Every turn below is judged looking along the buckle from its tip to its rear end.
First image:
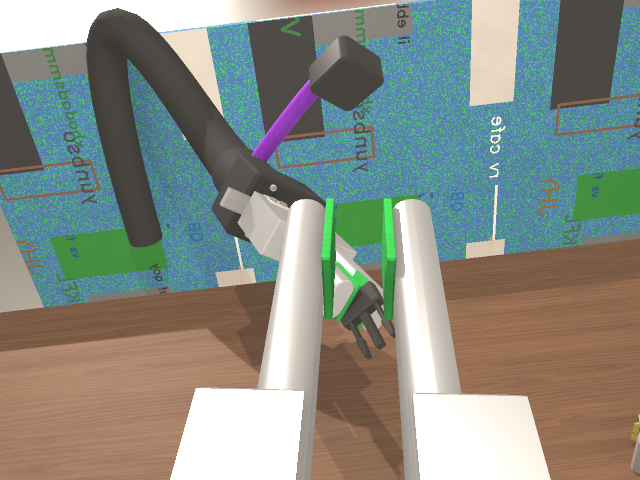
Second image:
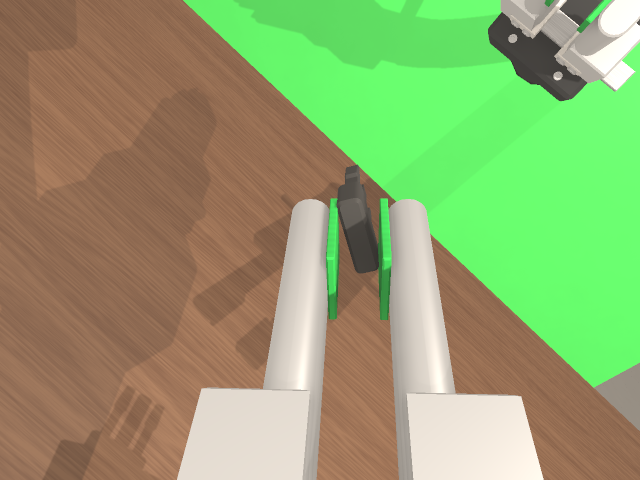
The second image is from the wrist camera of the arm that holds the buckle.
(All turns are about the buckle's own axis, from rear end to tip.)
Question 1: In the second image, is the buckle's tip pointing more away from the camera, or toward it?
away

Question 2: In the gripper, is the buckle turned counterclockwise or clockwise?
clockwise
